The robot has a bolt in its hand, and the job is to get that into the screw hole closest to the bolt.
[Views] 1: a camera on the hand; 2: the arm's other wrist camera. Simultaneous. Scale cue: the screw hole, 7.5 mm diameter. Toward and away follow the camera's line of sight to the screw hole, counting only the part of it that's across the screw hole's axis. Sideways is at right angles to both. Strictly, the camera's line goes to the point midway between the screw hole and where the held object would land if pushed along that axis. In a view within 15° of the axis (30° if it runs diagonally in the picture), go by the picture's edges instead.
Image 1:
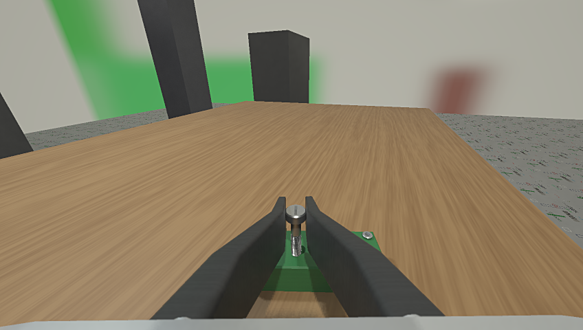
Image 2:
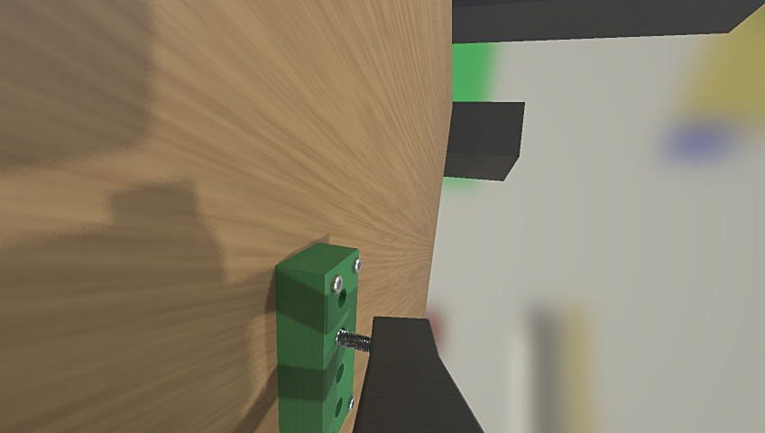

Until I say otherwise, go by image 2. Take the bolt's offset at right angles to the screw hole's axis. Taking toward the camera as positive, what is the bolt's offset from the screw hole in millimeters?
3.4 mm
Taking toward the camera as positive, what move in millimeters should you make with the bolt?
-3.4 mm
